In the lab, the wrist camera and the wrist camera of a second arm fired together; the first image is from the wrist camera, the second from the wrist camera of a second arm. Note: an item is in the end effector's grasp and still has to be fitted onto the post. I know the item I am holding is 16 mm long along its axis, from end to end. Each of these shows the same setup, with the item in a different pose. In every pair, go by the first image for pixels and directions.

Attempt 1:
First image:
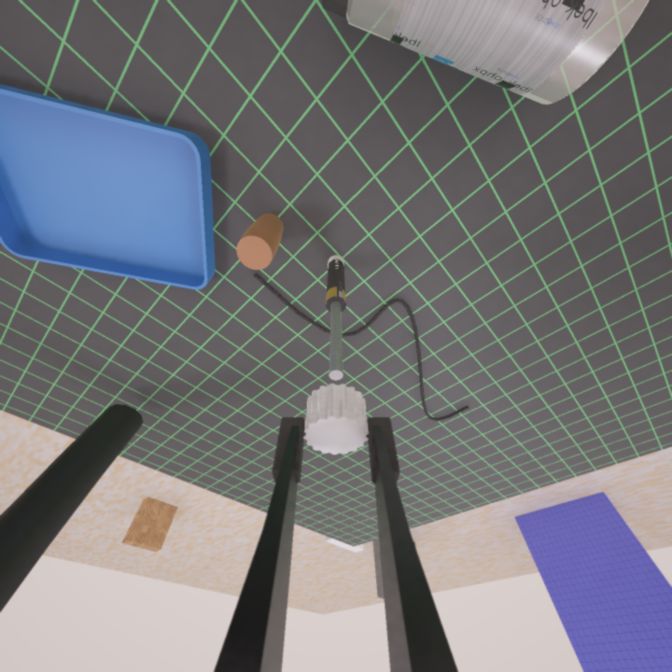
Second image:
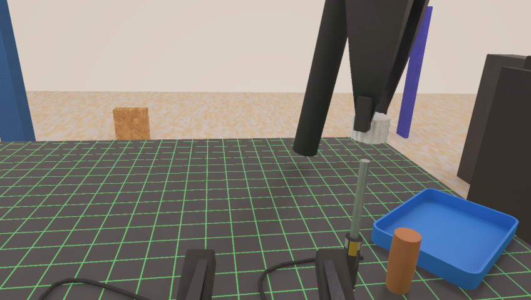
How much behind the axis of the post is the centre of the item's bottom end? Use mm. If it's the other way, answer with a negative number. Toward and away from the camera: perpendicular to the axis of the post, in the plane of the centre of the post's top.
0

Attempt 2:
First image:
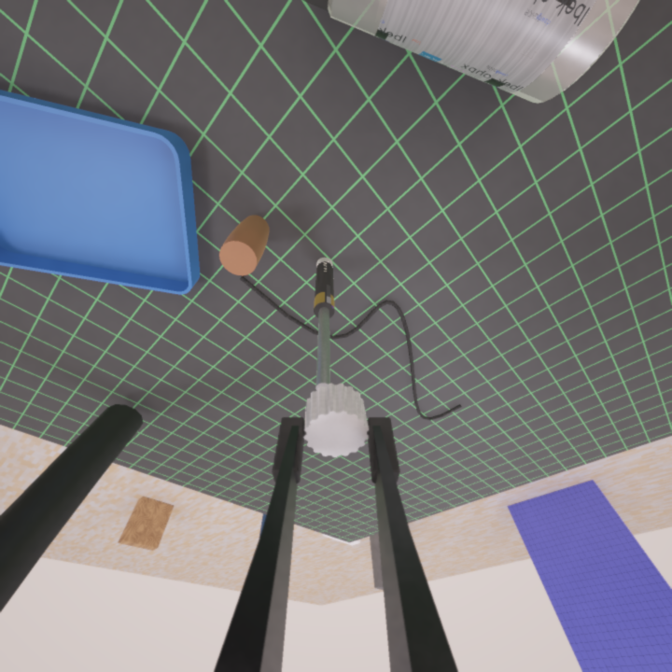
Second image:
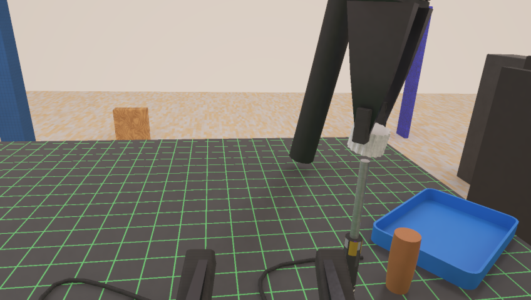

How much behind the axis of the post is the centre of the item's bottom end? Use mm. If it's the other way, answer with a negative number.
0

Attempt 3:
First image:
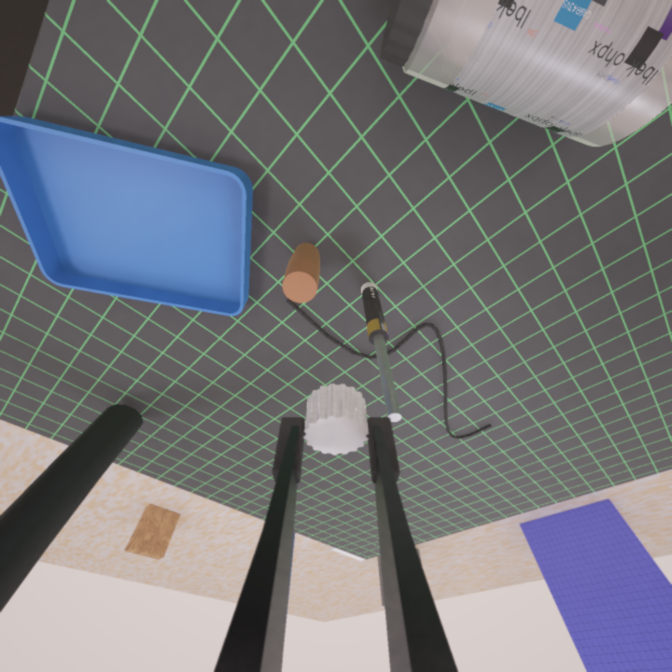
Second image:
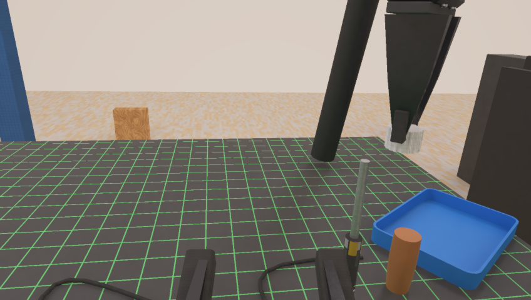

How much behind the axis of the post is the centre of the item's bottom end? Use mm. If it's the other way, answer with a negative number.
-21

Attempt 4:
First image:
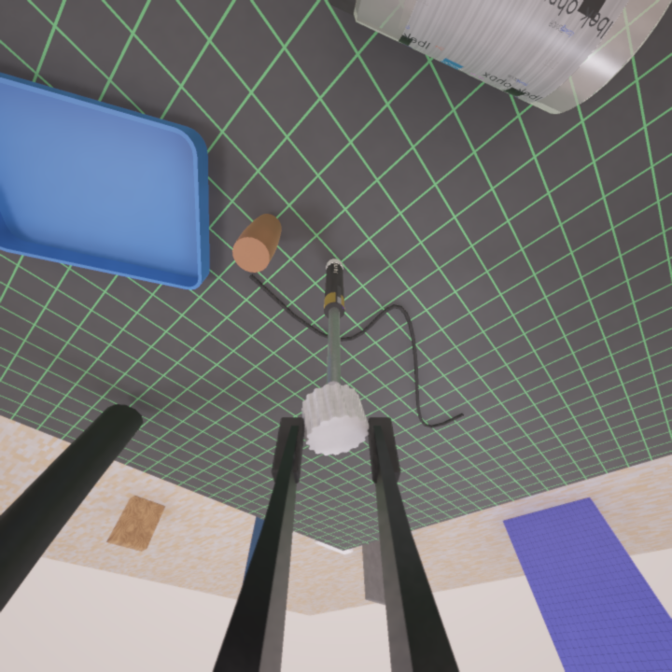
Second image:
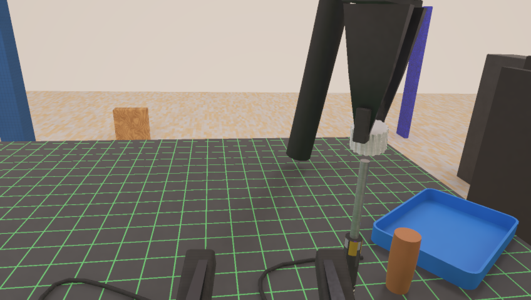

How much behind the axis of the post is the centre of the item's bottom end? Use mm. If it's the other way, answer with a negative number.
0
